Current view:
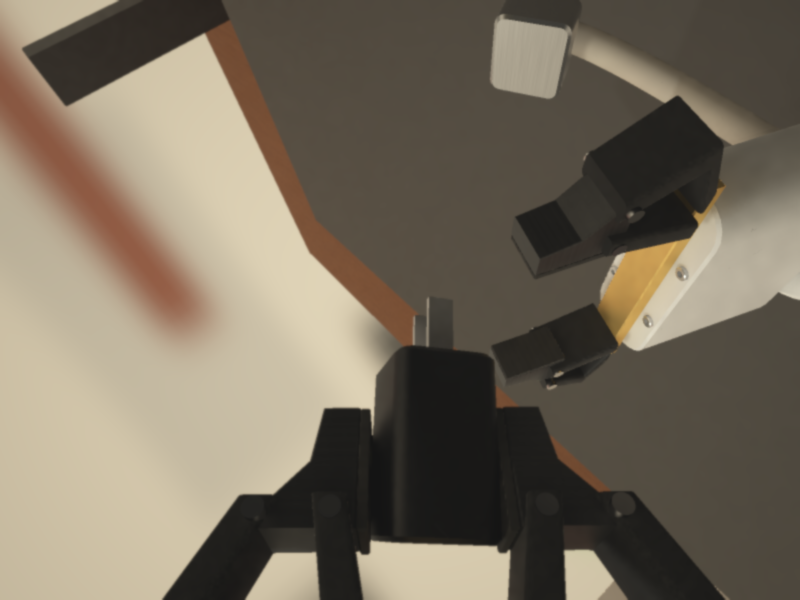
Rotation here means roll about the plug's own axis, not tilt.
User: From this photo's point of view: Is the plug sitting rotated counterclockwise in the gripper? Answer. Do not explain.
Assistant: No
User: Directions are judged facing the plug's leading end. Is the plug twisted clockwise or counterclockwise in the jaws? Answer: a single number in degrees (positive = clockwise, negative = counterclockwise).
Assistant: -13.8
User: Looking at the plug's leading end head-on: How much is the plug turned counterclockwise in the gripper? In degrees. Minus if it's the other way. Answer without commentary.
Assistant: +13.8
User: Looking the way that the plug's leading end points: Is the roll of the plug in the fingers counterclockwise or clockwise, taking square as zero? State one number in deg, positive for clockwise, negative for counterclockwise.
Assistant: +13.8
